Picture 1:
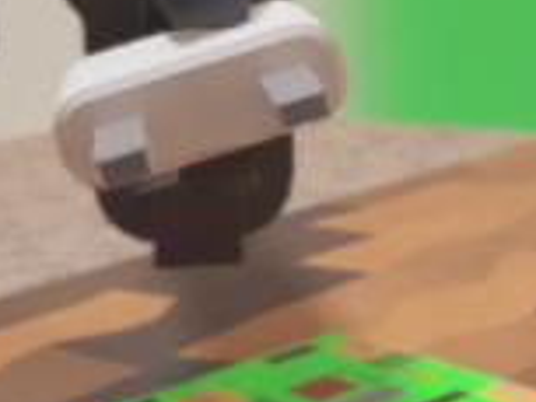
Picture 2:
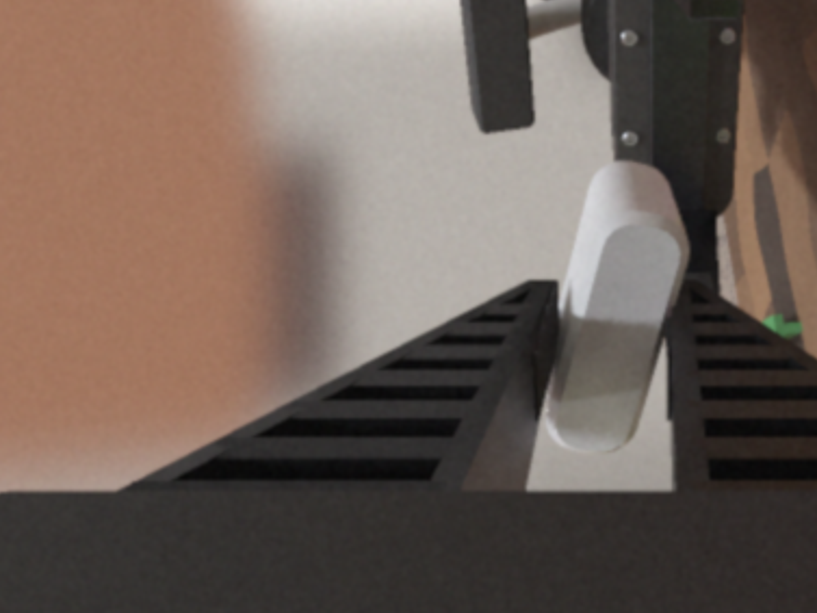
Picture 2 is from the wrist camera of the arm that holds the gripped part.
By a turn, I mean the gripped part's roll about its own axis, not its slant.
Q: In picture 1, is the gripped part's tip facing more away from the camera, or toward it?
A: toward
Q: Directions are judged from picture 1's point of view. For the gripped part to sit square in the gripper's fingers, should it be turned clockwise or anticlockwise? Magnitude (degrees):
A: 15 degrees clockwise
